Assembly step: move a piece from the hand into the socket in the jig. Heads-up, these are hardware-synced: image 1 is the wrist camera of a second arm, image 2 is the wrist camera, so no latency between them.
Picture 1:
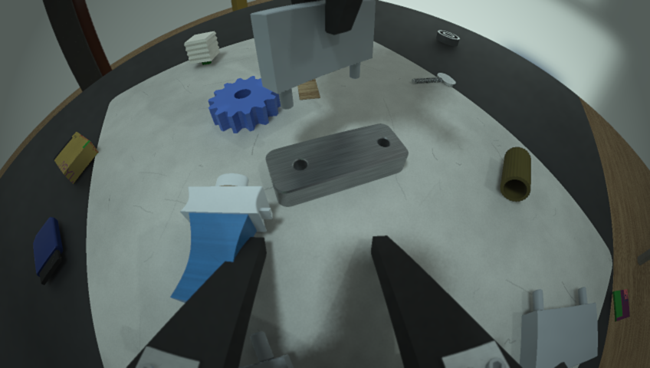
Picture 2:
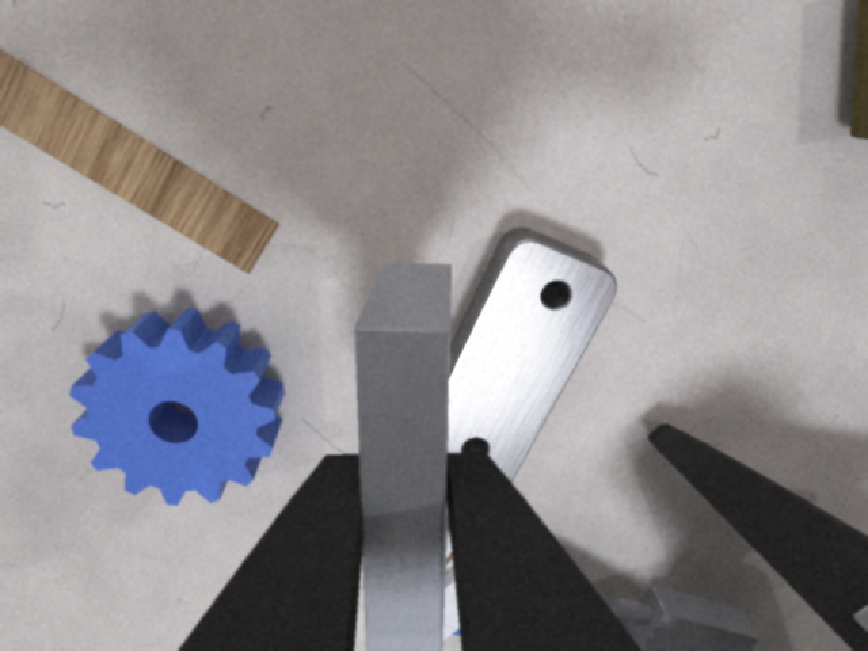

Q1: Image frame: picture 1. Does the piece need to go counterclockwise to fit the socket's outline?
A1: No
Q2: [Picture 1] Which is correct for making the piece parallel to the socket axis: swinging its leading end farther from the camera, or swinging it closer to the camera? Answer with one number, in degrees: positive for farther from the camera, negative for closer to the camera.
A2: 5
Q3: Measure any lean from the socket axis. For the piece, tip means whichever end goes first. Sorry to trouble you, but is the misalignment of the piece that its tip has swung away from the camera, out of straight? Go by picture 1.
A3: No
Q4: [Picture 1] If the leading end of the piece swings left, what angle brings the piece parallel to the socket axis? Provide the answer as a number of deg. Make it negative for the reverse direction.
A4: 2
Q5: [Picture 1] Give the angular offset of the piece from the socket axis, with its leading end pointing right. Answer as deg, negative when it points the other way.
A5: 2
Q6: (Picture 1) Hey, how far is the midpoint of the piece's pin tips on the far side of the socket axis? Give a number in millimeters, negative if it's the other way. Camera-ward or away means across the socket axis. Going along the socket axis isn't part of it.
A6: 22.7
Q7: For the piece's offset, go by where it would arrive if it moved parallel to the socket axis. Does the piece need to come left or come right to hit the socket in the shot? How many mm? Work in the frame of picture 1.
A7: Right, 11.8 mm
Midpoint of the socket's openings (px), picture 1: (344, 152)
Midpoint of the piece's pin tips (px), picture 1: (324, 89)
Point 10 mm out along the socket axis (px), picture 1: (345, 138)
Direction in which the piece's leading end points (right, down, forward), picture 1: [0.03, 0.66, 0.75]
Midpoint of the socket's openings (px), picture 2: (513, 376)
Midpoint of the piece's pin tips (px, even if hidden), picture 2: (421, 390)
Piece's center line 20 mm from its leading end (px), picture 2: (415, 438)
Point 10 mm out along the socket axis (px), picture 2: (520, 395)
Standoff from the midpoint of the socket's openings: 22.7 mm
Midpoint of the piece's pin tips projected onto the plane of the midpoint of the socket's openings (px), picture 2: (419, 347)
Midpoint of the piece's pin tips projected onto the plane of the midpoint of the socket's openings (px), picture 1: (324, 122)
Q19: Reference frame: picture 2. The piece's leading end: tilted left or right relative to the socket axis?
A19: Right
